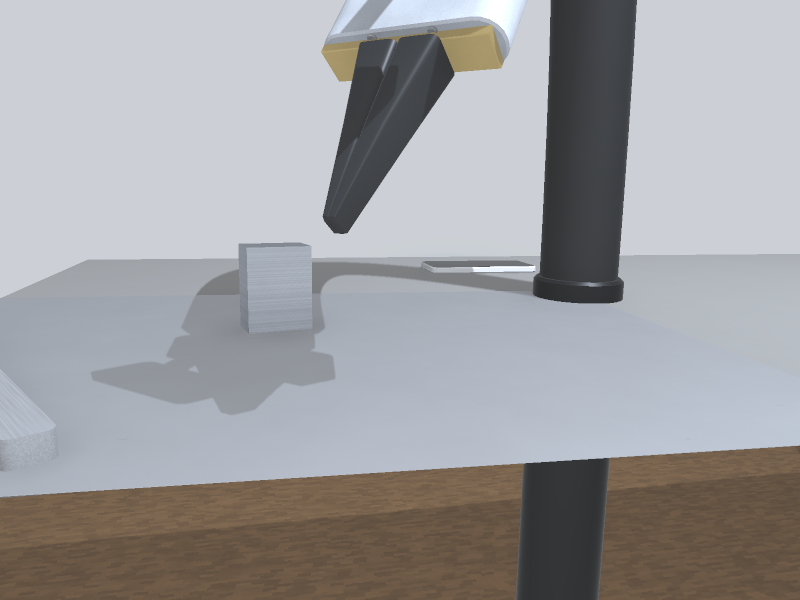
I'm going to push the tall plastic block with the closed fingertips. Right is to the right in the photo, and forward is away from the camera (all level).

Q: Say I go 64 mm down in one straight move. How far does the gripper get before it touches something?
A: All the way
